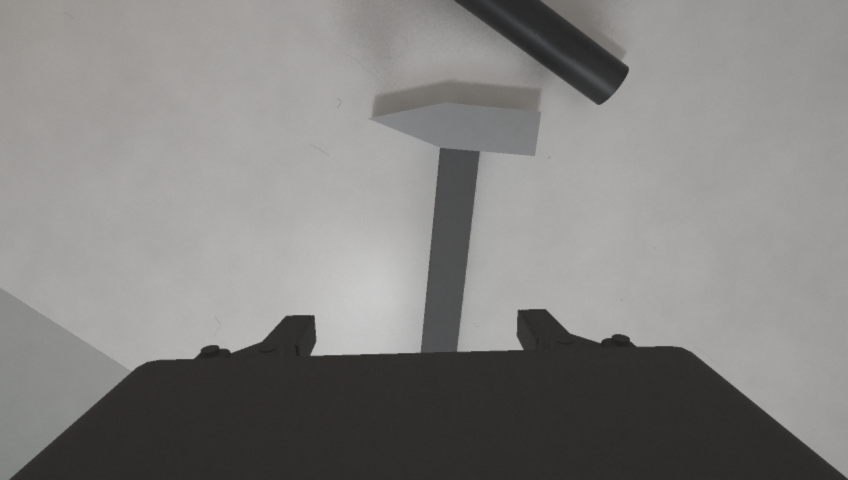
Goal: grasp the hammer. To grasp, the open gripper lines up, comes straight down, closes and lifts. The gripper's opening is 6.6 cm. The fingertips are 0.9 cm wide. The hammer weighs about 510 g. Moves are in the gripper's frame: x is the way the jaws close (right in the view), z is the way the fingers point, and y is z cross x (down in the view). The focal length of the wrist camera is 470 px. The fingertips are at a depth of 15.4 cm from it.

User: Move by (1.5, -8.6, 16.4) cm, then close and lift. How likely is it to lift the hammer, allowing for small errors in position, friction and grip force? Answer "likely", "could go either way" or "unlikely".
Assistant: unlikely

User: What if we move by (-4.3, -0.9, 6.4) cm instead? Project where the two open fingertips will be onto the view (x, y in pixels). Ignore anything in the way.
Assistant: (248, 252) and (394, 248)

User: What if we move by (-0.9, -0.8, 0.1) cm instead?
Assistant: (286, 304) and (490, 298)

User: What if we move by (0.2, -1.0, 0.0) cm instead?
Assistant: (320, 299) and (524, 293)

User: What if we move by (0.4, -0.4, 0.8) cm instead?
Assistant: (331, 307) and (523, 303)
